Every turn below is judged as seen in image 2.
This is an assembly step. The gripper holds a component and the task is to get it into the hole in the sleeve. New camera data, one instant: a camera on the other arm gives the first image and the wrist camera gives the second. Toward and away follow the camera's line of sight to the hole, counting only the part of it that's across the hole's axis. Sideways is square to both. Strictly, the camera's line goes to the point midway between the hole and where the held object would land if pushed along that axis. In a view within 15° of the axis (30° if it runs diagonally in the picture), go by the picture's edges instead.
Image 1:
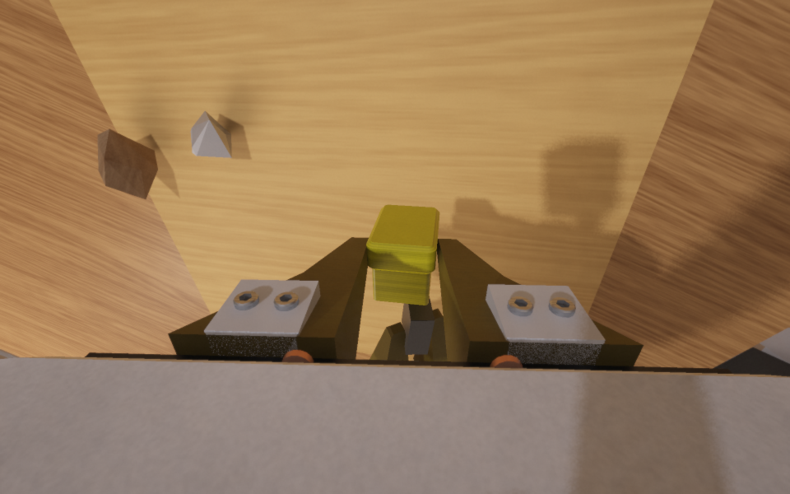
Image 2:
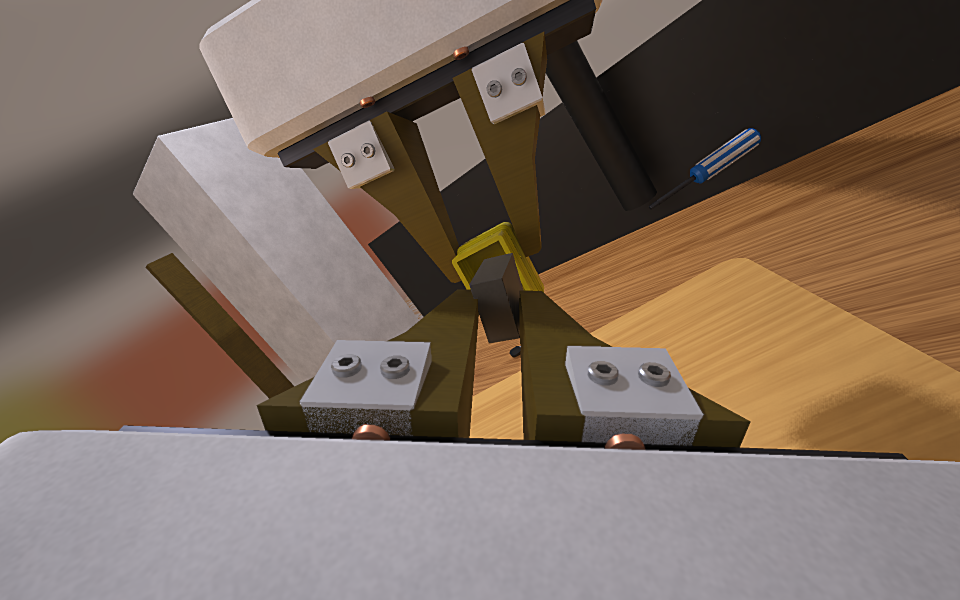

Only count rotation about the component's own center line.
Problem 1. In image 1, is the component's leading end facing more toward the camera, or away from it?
Toward

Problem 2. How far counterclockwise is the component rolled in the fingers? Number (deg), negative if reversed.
+17
